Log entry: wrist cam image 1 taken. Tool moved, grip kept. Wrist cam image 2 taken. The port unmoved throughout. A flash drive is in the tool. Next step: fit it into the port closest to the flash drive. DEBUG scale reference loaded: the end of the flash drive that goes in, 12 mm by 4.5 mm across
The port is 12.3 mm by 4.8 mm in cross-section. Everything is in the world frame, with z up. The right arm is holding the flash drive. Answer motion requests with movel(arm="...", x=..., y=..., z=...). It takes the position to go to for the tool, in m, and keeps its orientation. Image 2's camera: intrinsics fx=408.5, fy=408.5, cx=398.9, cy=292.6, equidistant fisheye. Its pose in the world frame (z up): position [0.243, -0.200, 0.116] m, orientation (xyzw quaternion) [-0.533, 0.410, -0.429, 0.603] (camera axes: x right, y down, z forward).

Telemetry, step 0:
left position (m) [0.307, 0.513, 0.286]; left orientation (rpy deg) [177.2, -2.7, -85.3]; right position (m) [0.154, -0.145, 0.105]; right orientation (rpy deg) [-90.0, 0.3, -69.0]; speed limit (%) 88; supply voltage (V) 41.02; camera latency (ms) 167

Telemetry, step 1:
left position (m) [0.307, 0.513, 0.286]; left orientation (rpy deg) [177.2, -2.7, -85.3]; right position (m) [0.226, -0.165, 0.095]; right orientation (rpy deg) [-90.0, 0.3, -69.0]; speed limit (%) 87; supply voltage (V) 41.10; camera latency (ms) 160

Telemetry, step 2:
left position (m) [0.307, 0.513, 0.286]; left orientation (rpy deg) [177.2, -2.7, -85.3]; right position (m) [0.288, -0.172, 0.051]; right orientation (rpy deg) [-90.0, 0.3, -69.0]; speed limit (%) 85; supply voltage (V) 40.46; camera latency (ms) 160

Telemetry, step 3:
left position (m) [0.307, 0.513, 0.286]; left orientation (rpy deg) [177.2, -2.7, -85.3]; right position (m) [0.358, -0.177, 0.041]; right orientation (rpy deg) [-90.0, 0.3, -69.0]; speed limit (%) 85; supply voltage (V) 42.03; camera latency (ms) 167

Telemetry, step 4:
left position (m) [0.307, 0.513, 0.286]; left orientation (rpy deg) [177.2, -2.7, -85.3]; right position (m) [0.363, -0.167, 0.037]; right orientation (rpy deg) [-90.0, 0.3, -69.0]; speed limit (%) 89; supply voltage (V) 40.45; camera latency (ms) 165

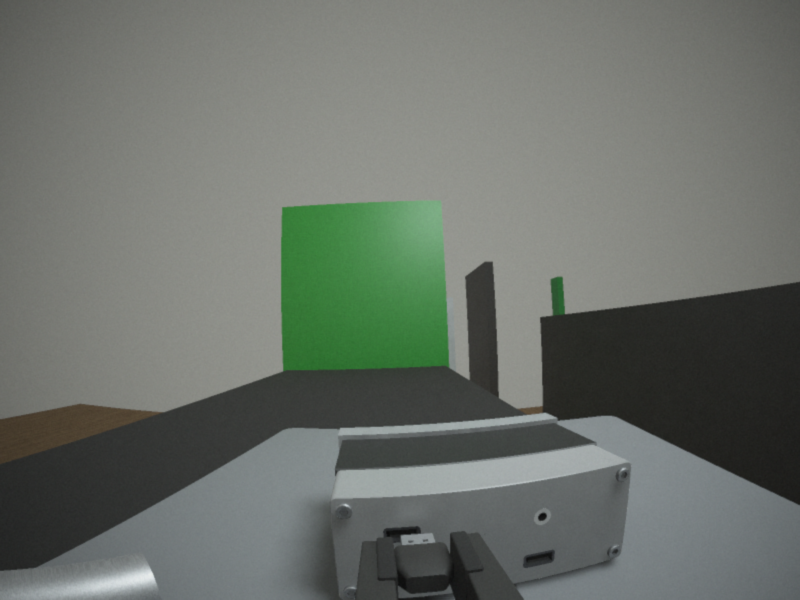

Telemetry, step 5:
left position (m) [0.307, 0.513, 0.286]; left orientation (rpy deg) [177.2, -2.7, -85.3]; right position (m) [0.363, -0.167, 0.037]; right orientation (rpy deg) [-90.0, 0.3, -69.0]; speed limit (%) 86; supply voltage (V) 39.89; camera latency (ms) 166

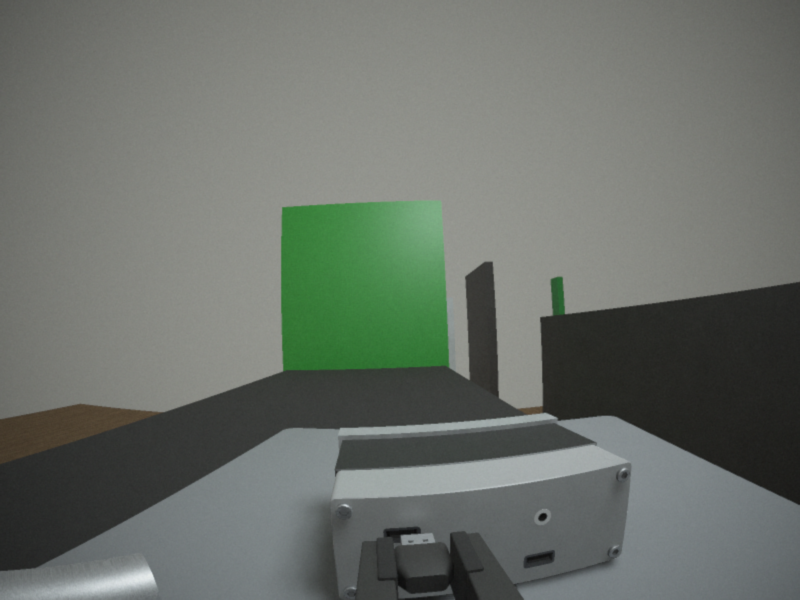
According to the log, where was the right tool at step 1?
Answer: [0.226, -0.165, 0.095]
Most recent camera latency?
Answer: 166 ms
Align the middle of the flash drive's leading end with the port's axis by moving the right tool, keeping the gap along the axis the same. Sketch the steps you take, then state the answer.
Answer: Now at [0.363, -0.167, 0.037]
Move by [-0.002, 0.005, -0.001]
x: 0.363 - 0.002 = 0.361
y: -0.167 + 0.005 = -0.162
z: 0.037 - 0.001 = 0.036
Answer: movel(arm="right", x=0.361, y=-0.162, z=0.036)
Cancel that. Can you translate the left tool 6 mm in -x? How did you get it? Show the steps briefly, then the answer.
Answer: Now at [0.307, 0.513, 0.286]
Move by [-0.006, 0.000, 0.000]
x: 0.307 - 0.006 = 0.301
y: 0.513 + 0.000 = 0.513
z: 0.286 + 0.000 = 0.286
Answer: movel(arm="left", x=0.301, y=0.513, z=0.286)
